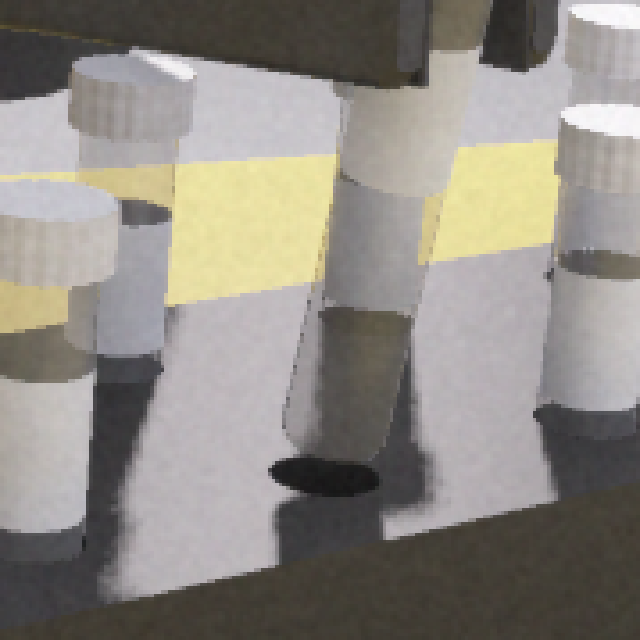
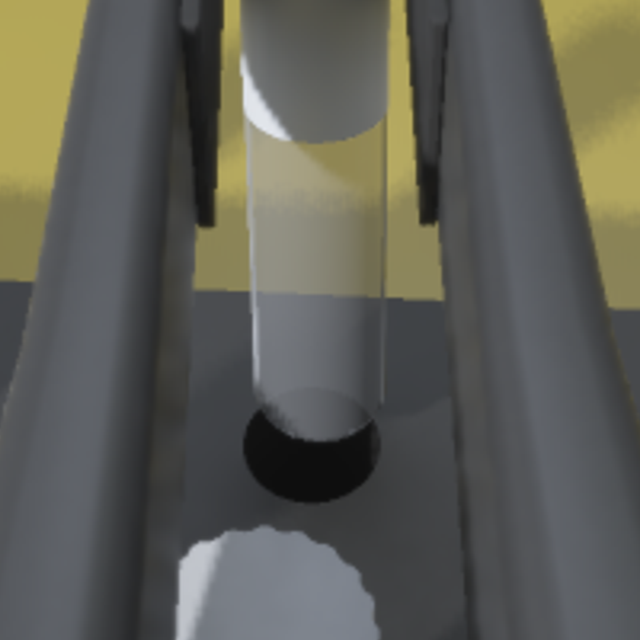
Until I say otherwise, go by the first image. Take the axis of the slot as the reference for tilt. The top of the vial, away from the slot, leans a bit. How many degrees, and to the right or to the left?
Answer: 7° to the right
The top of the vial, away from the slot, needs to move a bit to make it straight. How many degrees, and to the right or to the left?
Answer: 7° to the left
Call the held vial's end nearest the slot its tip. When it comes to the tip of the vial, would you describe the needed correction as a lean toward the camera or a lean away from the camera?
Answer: Toward
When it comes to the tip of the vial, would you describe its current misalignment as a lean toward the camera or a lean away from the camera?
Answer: Away
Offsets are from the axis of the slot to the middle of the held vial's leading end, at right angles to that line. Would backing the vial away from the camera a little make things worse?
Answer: No
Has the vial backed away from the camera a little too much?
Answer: No
